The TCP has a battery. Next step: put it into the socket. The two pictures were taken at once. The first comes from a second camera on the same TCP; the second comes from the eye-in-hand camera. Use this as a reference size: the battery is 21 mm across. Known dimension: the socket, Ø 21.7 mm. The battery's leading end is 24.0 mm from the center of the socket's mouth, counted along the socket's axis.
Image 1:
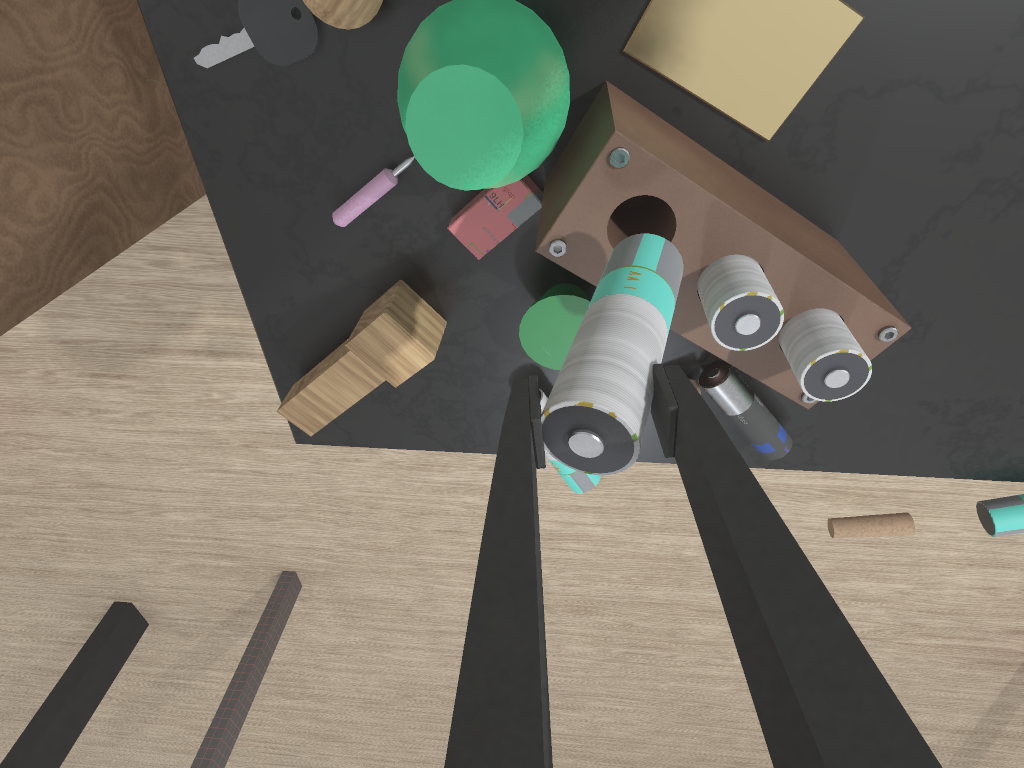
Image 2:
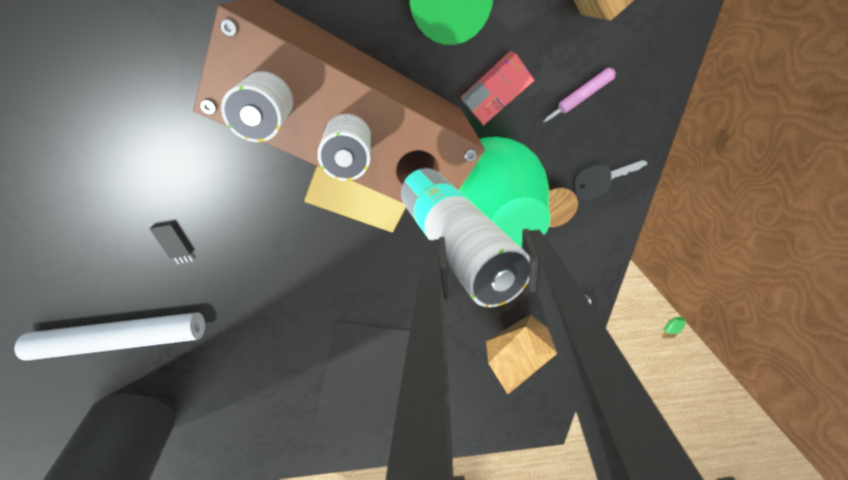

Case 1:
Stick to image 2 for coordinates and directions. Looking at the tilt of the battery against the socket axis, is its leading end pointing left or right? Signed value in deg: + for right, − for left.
-15
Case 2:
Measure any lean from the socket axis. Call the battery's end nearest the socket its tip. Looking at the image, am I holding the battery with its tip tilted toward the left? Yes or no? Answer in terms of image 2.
Yes
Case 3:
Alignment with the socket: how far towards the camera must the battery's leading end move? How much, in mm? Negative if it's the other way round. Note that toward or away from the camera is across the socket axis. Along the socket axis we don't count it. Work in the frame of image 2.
-1.1
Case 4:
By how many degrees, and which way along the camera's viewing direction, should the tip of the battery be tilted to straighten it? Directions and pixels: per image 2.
2° toward the camera
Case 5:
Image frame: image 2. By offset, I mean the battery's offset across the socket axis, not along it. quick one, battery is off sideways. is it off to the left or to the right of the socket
to the right
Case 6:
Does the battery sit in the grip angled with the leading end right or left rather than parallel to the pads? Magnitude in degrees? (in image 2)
20° left
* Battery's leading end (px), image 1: (645, 266)
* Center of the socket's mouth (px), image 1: (641, 228)
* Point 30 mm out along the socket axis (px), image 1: (650, 272)
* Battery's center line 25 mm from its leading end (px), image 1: (629, 315)
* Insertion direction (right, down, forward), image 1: [0.09, -0.61, 0.78]
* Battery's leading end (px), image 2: (423, 190)
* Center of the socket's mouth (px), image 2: (417, 170)
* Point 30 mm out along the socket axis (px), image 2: (423, 199)
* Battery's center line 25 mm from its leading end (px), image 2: (444, 214)
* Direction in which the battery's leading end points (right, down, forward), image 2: [-0.35, -0.47, 0.81]
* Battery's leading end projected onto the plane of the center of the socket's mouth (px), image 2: (418, 168)
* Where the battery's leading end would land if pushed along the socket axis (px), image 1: (638, 232)
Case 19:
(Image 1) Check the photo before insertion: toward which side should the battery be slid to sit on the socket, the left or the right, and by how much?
The right, 0.9 mm
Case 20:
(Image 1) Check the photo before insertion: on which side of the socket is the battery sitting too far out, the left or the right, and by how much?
The left, 0.9 mm
